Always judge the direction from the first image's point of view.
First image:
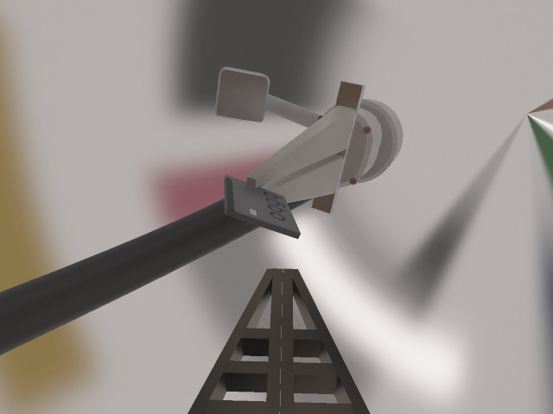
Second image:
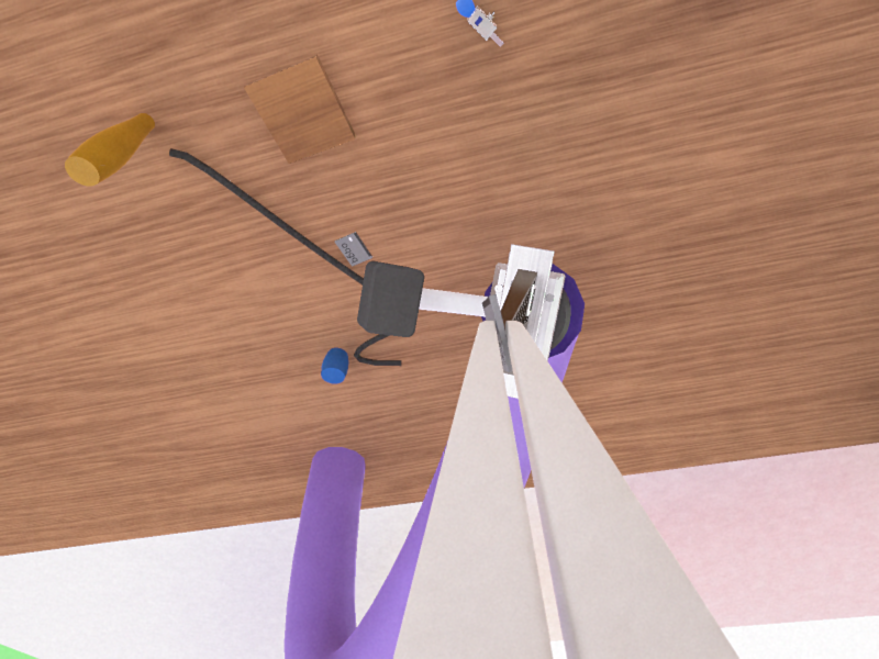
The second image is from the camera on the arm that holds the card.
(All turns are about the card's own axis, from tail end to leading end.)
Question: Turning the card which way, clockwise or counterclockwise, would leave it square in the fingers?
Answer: counterclockwise
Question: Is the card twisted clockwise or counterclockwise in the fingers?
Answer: clockwise
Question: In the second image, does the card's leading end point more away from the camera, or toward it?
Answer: away
